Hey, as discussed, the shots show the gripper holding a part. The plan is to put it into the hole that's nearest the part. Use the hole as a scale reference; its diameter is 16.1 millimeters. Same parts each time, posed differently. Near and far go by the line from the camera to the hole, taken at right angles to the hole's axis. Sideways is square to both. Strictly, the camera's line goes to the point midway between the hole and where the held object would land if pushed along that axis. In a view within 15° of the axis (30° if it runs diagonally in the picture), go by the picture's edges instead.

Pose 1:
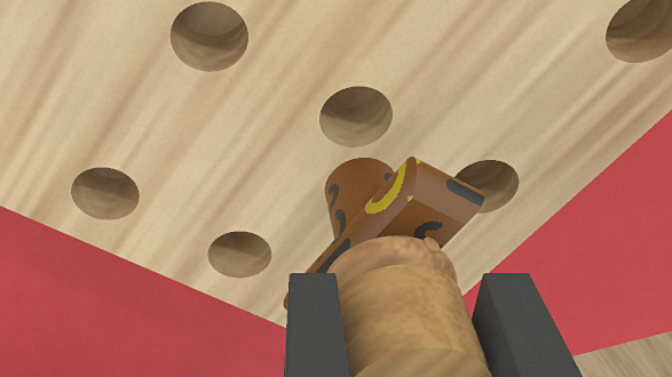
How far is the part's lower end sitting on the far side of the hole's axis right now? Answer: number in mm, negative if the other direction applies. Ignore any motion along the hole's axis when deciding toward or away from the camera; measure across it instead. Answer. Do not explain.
9.4

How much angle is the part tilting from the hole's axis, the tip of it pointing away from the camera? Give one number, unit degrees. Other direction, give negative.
-1

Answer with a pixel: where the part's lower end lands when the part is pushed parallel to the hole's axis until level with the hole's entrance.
(353, 152)

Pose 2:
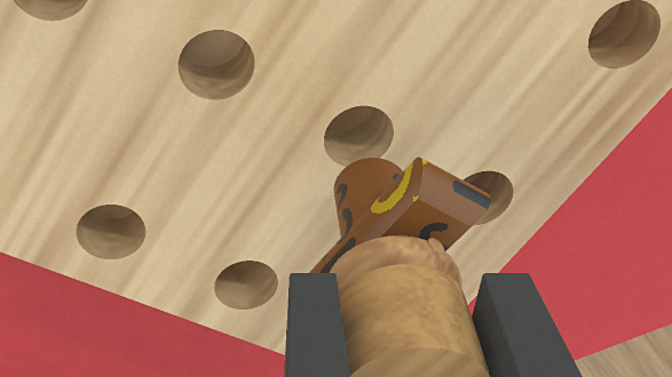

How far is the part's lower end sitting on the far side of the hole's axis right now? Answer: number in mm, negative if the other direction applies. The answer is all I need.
4.0

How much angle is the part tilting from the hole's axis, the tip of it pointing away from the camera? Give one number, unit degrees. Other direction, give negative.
-1

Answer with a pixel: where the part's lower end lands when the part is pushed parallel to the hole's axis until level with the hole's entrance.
(355, 154)

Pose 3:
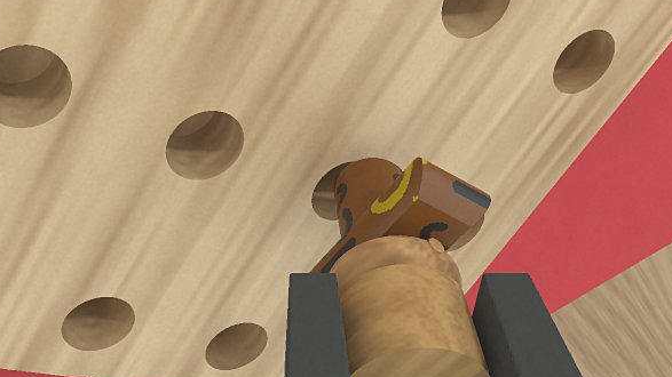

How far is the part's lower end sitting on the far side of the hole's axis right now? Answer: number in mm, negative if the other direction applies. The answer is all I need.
-1.3

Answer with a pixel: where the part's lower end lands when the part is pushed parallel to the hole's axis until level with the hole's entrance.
(360, 174)

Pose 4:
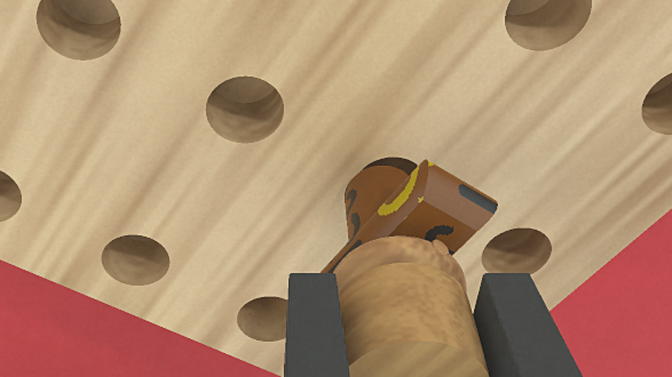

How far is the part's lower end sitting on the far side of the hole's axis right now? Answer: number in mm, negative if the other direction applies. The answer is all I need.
-0.7

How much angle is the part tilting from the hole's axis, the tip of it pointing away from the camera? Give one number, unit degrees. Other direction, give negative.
3

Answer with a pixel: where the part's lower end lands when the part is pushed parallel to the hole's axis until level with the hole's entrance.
(378, 186)

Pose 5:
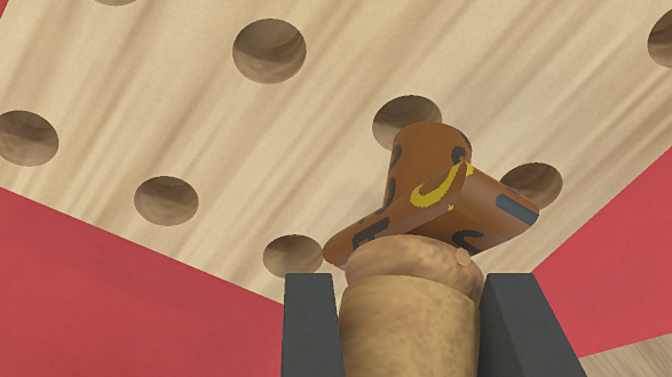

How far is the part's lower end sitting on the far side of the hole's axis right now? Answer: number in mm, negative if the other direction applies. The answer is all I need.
-8.3

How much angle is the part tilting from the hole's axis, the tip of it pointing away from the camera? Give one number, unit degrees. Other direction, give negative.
-12

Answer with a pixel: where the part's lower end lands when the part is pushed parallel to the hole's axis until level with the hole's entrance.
(414, 91)

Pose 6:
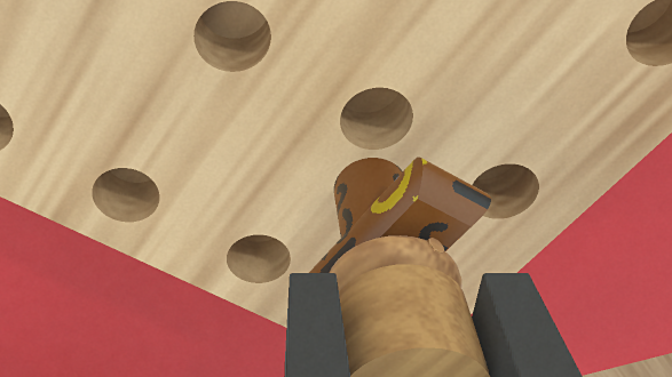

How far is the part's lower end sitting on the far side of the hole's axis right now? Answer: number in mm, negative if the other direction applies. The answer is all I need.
8.3

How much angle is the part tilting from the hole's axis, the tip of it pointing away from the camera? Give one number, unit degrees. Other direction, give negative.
-2

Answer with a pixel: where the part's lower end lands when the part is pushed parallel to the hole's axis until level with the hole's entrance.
(363, 154)
